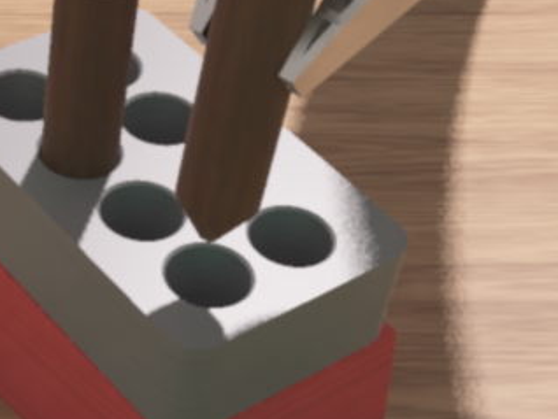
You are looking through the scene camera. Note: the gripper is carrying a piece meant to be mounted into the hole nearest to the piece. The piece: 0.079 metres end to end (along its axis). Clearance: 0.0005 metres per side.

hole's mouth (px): [208, 274]

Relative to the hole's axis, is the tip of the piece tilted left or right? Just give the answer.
left

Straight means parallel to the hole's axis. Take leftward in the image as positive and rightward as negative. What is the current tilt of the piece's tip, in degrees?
2.1°

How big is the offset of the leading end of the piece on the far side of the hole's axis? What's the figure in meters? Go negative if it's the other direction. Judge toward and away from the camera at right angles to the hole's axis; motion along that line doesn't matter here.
0.001

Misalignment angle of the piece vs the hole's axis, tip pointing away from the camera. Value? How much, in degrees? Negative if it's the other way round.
-1.2
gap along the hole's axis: 0.012 m
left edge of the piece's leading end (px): [197, 231]
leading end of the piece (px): [208, 234]
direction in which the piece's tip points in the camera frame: [-0.13, 0.71, 0.69]
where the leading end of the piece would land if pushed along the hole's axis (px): [201, 271]

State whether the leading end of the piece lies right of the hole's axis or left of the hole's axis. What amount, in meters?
left, 0.002 m

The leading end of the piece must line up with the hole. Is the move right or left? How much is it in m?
right, 0.002 m
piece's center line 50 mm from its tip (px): [251, 59]
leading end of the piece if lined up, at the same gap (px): [216, 237]
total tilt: 2.4 degrees
